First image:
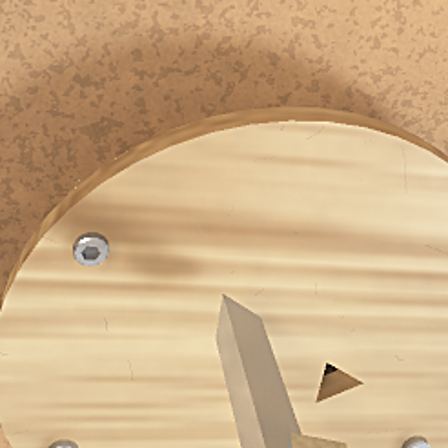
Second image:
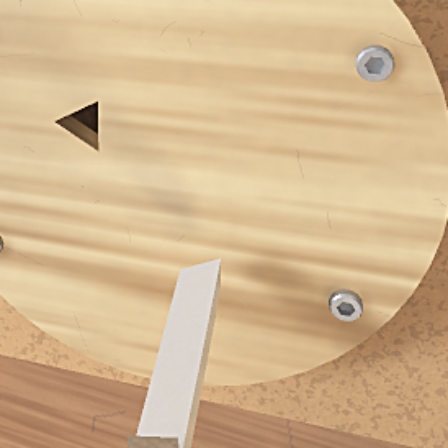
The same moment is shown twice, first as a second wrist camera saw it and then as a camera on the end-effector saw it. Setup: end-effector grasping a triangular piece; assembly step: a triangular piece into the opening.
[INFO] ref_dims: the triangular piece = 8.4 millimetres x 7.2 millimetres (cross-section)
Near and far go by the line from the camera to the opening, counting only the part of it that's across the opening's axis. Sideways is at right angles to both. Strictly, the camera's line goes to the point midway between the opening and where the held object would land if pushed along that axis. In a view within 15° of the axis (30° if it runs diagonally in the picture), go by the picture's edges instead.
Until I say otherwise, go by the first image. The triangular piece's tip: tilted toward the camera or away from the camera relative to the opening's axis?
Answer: Away
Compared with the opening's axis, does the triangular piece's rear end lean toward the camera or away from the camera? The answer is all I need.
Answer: Toward
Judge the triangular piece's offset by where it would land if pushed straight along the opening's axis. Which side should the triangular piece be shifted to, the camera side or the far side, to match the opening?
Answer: The far side, 31 mm.
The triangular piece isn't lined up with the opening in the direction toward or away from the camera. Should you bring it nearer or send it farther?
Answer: Farther
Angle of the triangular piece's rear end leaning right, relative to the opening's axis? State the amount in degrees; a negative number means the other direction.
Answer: +4
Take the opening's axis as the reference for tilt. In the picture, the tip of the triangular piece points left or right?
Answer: left
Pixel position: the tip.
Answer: (233, 316)
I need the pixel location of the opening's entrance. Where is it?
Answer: (335, 383)
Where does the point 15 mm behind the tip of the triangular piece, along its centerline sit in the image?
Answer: (249, 374)
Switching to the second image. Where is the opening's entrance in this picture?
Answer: (83, 124)
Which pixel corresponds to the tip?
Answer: (207, 273)
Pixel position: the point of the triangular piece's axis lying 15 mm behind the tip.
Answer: (192, 342)
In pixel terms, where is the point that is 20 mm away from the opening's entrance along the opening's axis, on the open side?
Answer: (42, 173)
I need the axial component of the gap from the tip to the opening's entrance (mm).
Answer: 8 mm
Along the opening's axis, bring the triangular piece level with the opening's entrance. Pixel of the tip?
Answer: (213, 249)
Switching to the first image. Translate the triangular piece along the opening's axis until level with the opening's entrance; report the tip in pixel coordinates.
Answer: (226, 284)
